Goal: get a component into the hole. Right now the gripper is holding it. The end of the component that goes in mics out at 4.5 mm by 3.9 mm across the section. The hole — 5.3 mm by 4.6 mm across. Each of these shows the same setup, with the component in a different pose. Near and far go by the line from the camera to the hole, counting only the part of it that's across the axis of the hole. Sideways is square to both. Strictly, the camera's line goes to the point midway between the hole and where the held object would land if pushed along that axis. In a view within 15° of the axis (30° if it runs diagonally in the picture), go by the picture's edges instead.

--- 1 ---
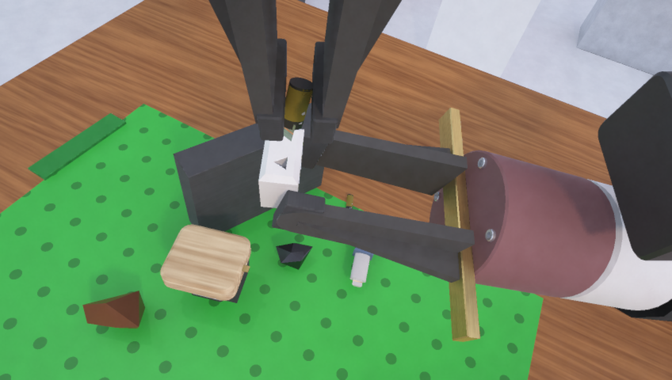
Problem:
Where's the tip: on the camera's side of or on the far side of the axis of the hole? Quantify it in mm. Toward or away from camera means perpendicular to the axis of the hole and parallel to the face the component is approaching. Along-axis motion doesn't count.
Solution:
1 mm to the far side
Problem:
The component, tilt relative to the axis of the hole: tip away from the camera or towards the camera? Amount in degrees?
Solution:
1 deg away
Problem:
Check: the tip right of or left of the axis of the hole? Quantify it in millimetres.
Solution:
2 mm right
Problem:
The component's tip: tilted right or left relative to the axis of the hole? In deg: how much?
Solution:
7 deg left
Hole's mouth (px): x=282, y=162
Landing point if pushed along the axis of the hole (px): x=287, y=160

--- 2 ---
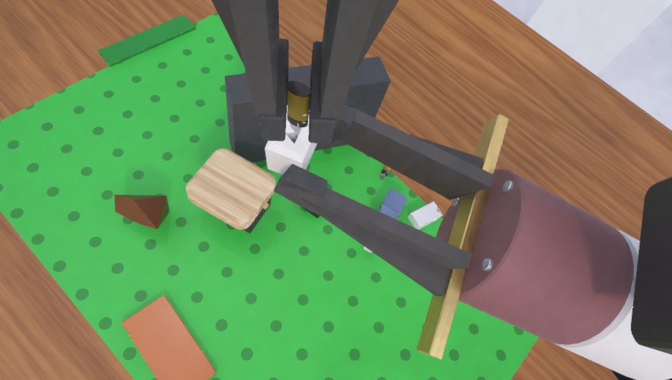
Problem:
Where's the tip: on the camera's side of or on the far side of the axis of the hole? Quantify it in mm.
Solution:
1 mm to the camera's side
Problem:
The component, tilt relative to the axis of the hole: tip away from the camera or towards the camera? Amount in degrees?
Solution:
0 deg
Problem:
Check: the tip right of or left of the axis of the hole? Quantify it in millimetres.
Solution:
1 mm right
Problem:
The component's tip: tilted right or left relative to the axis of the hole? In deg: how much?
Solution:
0 deg
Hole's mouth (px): x=293, y=135
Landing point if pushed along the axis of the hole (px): x=296, y=138

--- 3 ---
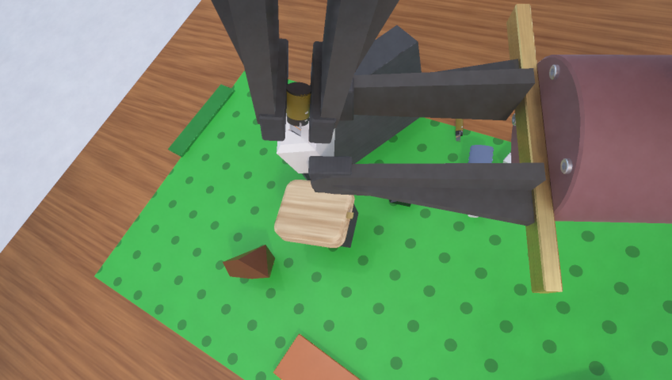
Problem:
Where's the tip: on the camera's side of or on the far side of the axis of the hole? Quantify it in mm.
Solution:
1 mm to the camera's side
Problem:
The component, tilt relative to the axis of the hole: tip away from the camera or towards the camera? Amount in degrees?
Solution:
13 deg away
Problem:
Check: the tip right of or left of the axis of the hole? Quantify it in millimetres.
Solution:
0 mm
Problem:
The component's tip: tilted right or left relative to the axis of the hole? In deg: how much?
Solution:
17 deg left
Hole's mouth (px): x=296, y=129
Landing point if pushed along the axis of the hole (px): x=298, y=131

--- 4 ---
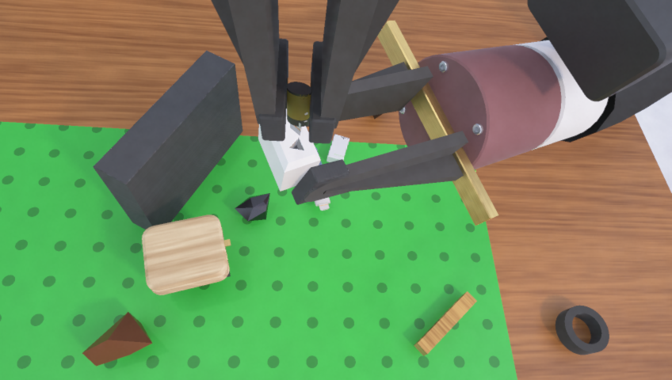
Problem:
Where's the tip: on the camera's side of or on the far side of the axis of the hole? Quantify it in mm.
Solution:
0 mm
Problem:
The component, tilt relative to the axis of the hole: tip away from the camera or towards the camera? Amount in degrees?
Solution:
3 deg away
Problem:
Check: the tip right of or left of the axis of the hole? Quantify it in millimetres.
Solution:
1 mm left
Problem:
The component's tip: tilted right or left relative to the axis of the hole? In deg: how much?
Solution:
5 deg right
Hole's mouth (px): x=297, y=145
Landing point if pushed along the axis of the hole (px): x=294, y=143

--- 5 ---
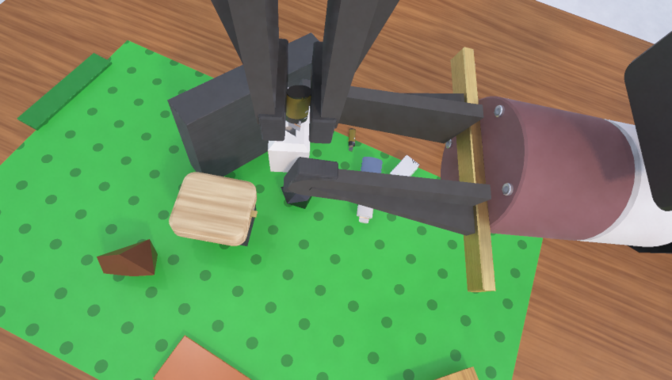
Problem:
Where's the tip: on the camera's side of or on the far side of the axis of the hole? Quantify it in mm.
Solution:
0 mm
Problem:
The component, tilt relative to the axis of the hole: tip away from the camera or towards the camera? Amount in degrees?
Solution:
5 deg away
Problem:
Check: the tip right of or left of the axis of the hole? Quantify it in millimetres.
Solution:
1 mm right
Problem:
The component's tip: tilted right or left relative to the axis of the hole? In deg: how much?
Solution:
2 deg left
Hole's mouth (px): x=291, y=129
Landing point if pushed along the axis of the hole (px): x=295, y=129

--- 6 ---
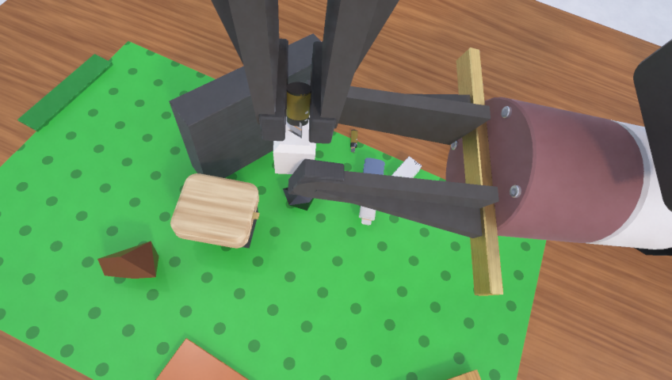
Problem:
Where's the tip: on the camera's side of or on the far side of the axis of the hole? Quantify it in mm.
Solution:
0 mm
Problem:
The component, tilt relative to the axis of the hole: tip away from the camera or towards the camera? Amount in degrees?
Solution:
0 deg
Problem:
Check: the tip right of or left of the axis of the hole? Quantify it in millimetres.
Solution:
0 mm
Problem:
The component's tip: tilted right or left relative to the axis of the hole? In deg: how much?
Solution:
0 deg
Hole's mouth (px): x=297, y=130
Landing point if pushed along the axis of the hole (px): x=297, y=130

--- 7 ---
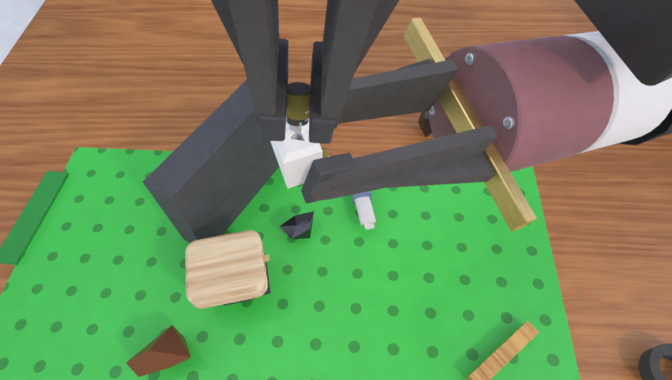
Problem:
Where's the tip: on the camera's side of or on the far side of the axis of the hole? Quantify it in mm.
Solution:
0 mm
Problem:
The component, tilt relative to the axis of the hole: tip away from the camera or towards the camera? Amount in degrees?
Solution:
6 deg away
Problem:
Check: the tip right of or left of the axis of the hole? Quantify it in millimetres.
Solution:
0 mm
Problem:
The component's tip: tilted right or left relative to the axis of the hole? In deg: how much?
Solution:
3 deg left
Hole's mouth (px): x=297, y=135
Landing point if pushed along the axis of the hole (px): x=297, y=135

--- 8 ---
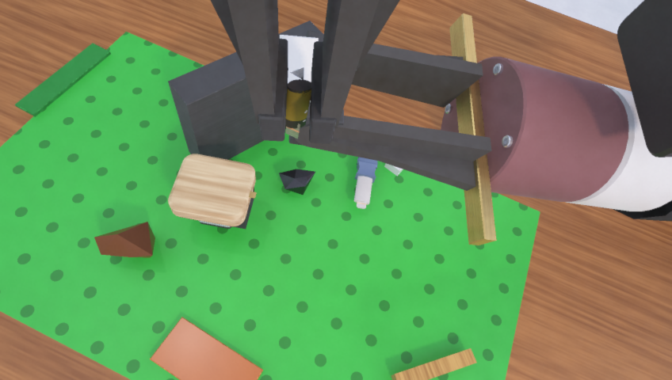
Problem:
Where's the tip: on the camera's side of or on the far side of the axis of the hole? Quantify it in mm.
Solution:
24 mm to the camera's side
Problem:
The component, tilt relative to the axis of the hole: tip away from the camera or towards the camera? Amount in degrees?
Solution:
4 deg towards
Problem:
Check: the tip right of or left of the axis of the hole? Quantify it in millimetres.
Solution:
1 mm left
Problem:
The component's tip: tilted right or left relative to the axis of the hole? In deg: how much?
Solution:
2 deg left
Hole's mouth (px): x=299, y=73
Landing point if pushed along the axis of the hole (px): x=293, y=133
